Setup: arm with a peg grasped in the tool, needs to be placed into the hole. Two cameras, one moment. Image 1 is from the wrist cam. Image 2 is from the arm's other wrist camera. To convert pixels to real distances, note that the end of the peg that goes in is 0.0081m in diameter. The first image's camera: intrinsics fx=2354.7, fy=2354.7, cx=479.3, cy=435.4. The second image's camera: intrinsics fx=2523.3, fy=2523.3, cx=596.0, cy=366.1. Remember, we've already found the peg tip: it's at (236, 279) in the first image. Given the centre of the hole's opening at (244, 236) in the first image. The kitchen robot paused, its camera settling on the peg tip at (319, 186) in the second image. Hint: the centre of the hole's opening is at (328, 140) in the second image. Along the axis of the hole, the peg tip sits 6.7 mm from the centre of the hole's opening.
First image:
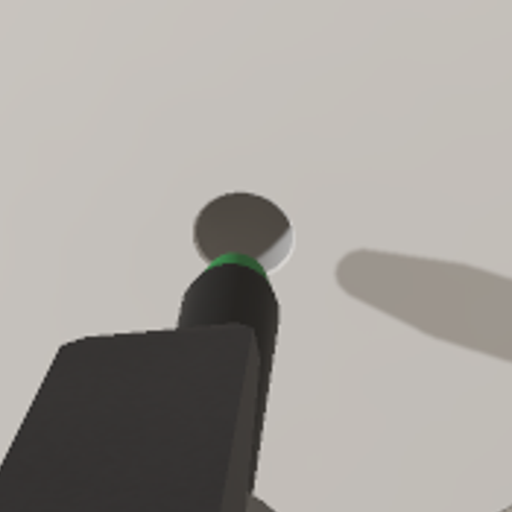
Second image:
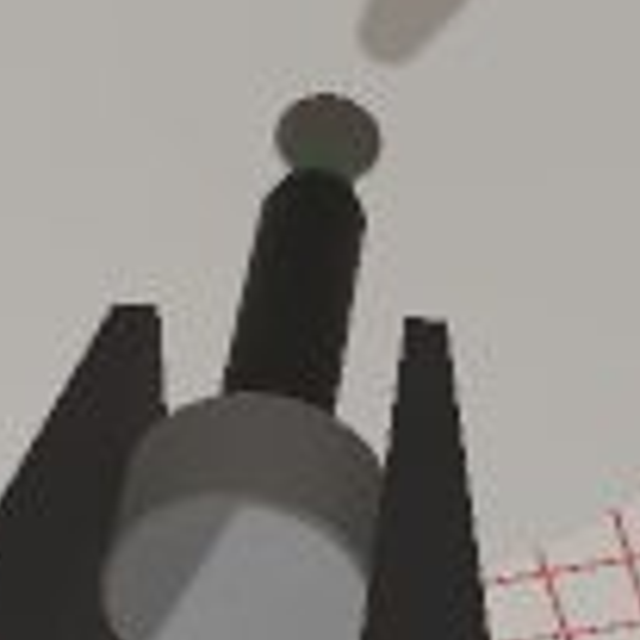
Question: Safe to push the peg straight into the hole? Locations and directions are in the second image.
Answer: Yes. It's lined up and straight, so guide it straight in.
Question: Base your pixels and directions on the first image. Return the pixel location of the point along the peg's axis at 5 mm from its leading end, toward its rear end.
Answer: (230, 312)
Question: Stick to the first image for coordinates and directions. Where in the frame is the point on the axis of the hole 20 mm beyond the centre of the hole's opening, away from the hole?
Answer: (219, 371)
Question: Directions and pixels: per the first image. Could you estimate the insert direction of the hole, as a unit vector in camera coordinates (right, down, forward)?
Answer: [0.02, -0.60, 0.80]
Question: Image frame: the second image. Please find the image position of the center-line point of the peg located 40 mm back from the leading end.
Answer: (254, 521)
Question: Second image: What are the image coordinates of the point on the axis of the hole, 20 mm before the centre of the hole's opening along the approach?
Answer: (301, 285)
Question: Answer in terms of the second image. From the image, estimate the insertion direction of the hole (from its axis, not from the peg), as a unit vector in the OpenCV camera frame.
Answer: [0.02, -0.60, 0.80]
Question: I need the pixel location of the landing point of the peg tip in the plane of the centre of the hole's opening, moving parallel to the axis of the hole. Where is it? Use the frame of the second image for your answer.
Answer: (328, 140)
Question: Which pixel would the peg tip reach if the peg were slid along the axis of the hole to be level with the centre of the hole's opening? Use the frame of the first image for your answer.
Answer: (244, 236)
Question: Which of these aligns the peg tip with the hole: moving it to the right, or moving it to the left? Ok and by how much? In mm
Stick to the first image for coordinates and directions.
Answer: 0.0 mm
